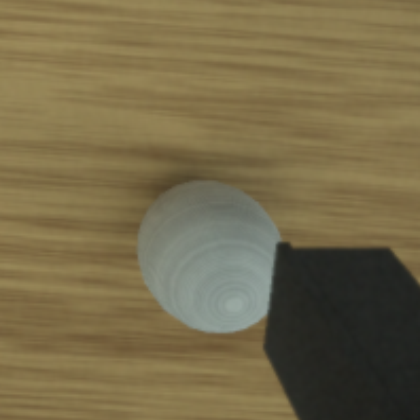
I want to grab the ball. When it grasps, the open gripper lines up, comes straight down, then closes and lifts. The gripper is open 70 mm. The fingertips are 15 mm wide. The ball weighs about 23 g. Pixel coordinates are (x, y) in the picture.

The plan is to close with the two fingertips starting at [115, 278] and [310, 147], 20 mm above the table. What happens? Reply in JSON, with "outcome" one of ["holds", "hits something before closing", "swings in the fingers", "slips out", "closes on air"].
{"outcome": "holds"}
